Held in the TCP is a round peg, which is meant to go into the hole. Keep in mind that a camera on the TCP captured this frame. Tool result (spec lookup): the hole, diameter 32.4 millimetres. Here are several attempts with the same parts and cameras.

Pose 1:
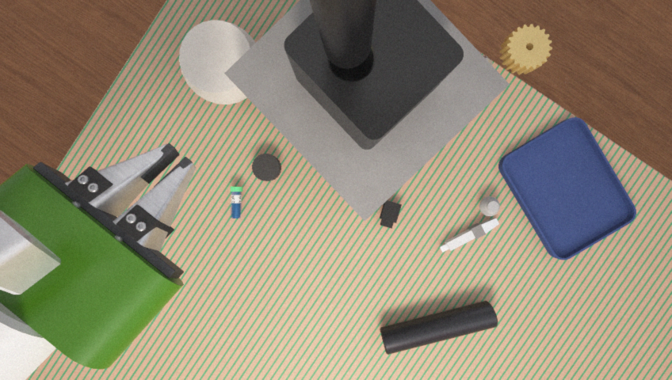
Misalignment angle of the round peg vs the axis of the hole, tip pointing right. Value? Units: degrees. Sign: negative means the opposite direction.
3
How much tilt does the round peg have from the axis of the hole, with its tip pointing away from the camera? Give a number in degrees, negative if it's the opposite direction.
4
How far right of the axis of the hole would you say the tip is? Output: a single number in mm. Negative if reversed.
-3.4
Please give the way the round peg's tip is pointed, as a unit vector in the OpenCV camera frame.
[0.06, -0.09, 0.99]

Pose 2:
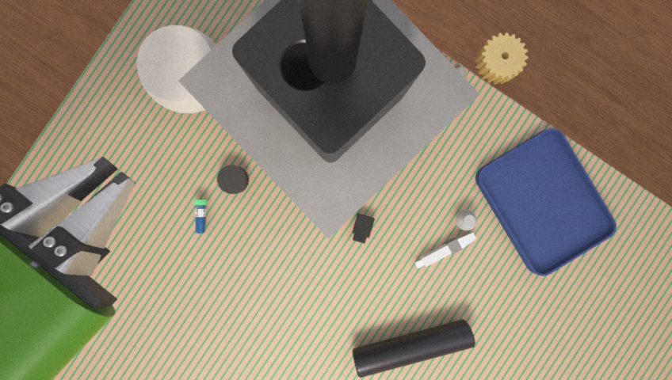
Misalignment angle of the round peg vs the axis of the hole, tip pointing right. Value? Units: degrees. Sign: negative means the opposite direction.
0
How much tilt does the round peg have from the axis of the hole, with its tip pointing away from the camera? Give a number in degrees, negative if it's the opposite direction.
0
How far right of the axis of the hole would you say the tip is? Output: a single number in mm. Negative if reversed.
18.7
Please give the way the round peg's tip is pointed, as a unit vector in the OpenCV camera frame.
[-0.02, 0.00, 1.00]

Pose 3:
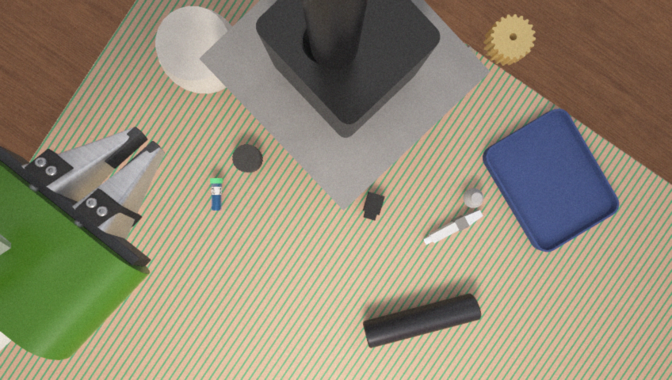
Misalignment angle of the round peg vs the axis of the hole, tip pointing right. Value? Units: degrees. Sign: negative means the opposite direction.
0
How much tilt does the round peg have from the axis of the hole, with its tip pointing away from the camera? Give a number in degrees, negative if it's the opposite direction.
4
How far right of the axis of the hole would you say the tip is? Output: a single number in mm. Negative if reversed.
6.1
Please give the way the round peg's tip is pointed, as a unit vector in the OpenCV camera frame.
[-0.01, -0.08, 1.00]

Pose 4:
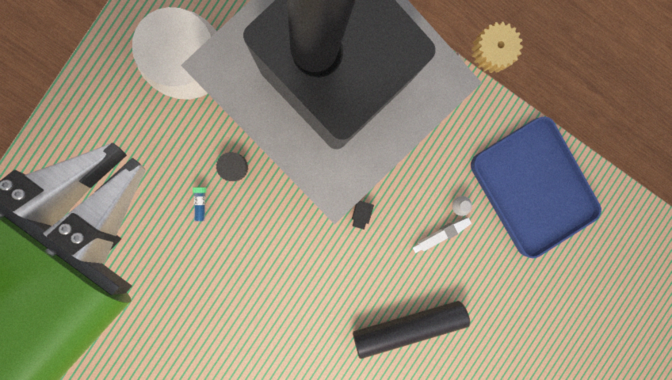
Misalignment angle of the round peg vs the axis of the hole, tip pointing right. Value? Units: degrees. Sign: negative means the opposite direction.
-3
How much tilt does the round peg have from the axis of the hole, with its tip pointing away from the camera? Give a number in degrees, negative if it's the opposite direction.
2
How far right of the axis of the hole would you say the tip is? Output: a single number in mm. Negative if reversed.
-2.3
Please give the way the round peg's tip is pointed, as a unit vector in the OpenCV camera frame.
[-0.12, -0.06, 0.99]

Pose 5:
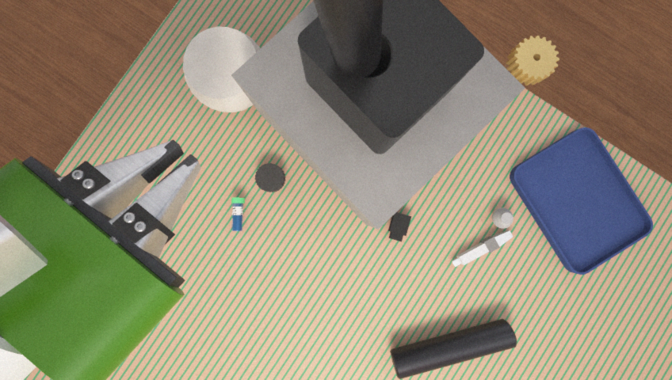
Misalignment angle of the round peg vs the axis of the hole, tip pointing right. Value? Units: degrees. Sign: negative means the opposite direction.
6
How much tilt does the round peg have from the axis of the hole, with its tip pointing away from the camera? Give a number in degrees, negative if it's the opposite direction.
6
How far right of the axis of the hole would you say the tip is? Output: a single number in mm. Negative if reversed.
-7.3
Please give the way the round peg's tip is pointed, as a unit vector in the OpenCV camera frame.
[0.11, -0.02, 0.99]
